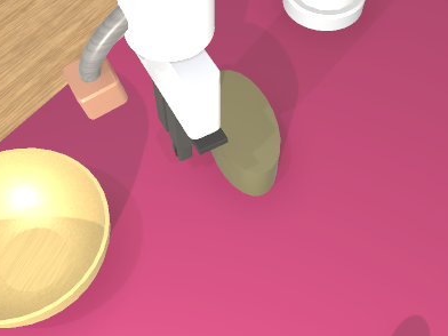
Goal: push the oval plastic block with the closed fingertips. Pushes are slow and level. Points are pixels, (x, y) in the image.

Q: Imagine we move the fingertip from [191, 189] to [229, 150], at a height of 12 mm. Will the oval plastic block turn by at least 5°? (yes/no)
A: no
